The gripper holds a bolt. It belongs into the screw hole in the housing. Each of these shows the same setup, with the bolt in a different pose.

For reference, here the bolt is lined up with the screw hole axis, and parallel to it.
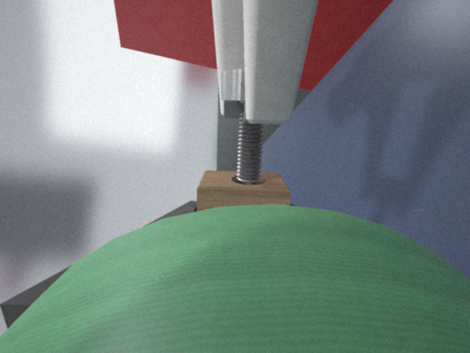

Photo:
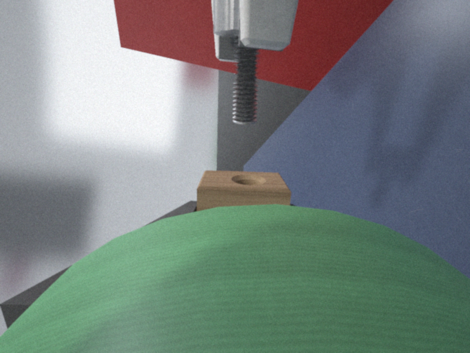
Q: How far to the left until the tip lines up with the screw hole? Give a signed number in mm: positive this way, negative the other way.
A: -3
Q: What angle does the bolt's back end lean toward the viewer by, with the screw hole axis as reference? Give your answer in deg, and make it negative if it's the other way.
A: +7
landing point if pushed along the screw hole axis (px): (242, 176)
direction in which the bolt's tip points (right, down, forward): [-0.02, 0.91, 0.41]

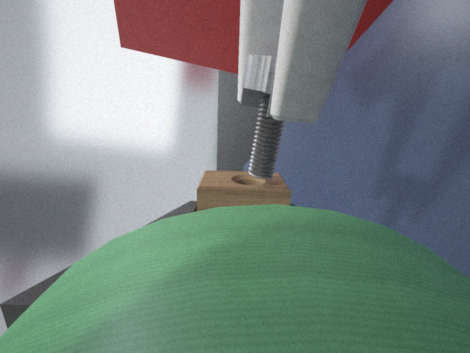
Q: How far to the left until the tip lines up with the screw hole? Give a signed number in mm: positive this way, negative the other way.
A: +5
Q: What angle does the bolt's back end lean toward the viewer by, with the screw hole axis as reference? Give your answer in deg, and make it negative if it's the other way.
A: +5
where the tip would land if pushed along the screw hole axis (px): (259, 183)
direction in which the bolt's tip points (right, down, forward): [-0.14, 0.92, 0.38]

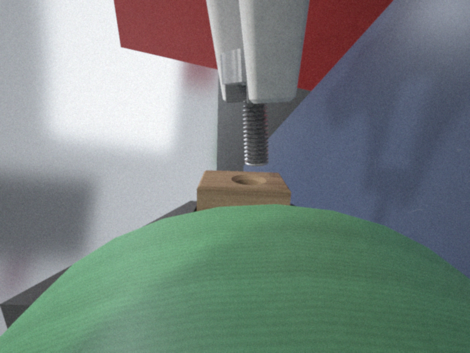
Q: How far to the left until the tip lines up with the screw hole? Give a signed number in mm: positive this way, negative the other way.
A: +4
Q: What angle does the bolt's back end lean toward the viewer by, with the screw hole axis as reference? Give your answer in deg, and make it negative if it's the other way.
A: +2
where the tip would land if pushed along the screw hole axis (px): (255, 179)
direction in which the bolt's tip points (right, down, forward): [0.05, 0.95, 0.32]

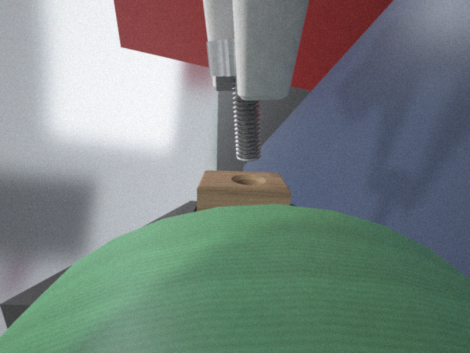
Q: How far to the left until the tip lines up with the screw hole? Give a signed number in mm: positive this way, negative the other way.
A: -1
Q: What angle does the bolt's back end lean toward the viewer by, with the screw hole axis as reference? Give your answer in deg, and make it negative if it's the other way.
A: +11
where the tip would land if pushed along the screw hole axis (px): (247, 180)
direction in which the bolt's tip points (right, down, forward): [0.06, 0.89, 0.45]

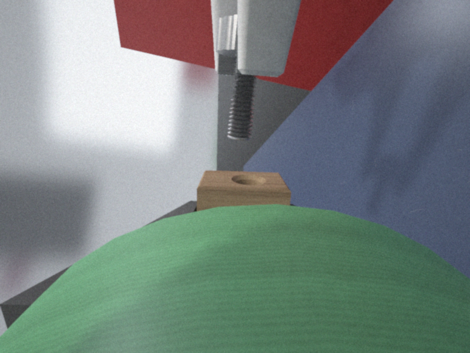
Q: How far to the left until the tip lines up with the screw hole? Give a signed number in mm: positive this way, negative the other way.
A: -6
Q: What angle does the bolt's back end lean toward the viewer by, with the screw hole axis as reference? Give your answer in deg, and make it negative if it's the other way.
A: +3
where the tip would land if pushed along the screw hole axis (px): (237, 175)
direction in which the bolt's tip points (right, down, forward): [-0.10, 0.94, 0.34]

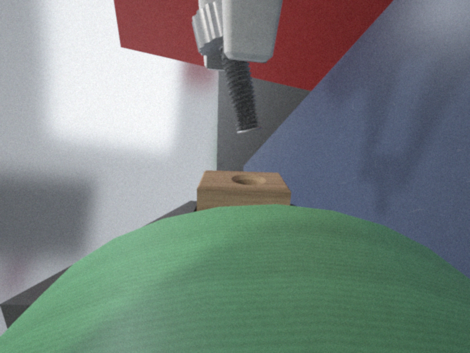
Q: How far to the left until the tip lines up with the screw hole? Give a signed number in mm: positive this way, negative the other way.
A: -1
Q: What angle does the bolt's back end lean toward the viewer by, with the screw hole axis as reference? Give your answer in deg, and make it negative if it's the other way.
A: -3
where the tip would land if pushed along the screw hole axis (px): (247, 180)
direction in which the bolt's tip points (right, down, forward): [0.22, 0.95, 0.21]
